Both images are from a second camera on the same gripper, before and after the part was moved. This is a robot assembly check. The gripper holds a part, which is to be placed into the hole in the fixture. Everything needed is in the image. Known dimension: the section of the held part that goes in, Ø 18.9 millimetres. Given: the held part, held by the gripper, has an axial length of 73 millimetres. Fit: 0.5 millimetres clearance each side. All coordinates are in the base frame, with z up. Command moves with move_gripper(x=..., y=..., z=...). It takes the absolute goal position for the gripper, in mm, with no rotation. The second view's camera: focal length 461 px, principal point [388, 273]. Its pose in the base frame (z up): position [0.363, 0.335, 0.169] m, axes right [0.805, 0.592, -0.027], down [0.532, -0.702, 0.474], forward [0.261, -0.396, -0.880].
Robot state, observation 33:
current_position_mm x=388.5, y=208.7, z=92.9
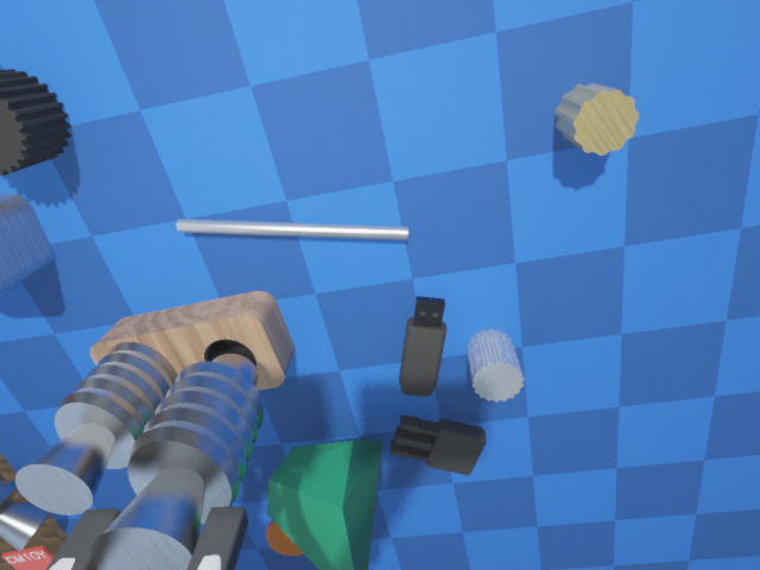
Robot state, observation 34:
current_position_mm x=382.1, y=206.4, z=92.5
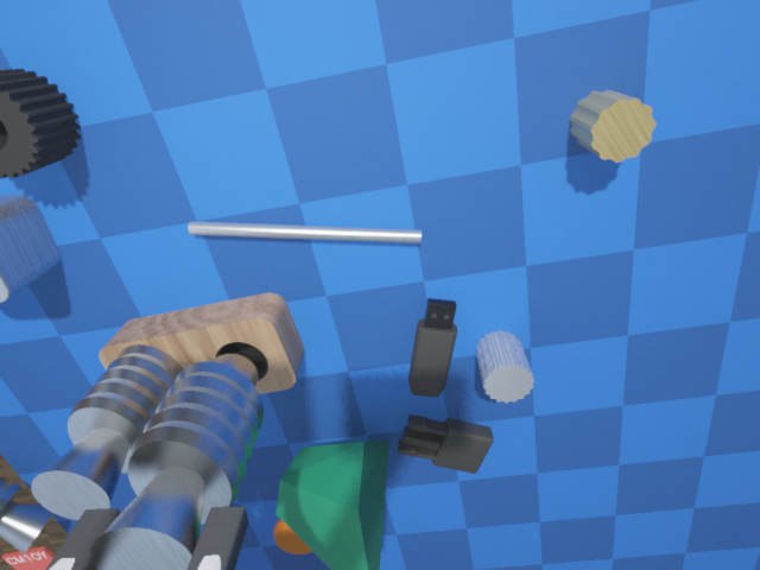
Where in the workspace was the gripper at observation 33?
x=388.5, y=208.7, z=92.9
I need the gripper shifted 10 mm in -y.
move_gripper(x=382.1, y=196.4, z=92.5)
